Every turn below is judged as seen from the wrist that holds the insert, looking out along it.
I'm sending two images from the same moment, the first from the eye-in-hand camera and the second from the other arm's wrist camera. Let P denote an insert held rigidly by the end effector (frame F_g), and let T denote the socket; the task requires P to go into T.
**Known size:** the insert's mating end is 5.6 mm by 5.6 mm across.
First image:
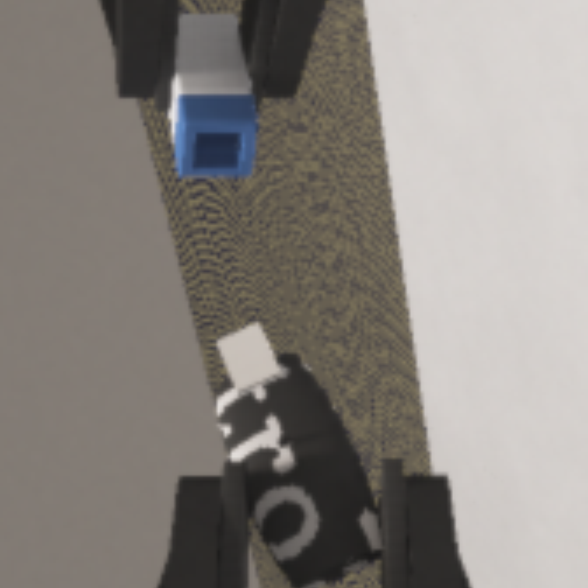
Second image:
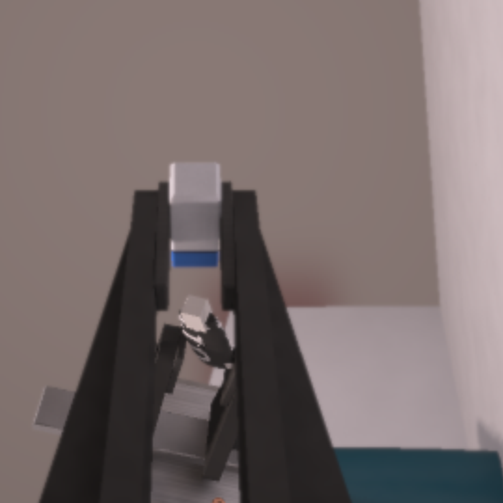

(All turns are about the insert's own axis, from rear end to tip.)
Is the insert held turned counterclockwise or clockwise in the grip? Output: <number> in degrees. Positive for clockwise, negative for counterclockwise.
-13
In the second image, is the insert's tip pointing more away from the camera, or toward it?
Toward
